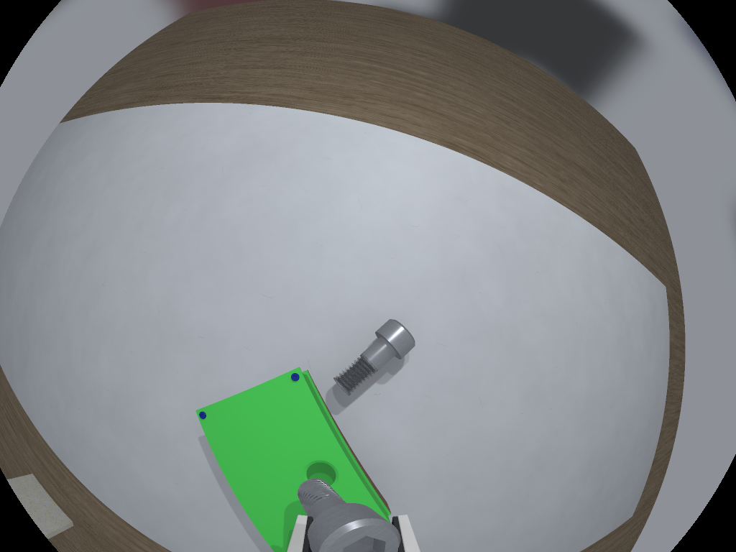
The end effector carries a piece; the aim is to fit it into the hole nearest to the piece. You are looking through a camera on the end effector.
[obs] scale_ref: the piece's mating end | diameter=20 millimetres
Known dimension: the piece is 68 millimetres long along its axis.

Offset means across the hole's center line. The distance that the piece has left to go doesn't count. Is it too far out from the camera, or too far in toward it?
Too far in toward the camera, 2 mm.

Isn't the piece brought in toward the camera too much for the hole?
Yes

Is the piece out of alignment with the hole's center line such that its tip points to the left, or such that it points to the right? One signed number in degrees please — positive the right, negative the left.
-20

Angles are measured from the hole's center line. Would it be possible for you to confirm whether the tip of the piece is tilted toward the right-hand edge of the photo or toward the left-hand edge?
It is tilted toward the left-hand edge.

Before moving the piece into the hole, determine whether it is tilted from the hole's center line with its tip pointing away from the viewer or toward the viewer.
Away

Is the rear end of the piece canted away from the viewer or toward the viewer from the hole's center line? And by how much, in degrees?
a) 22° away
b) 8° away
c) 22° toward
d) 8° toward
d
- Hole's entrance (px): (320, 475)
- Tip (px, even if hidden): (314, 492)
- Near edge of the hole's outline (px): (324, 463)
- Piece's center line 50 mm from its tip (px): (345, 533)
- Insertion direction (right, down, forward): [-0.06, 0.41, 0.91]
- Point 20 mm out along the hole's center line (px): (317, 485)
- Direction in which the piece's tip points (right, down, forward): [-0.41, 0.39, 0.82]
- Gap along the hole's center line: 36 mm
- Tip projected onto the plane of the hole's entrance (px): (320, 473)
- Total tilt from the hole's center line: 21°
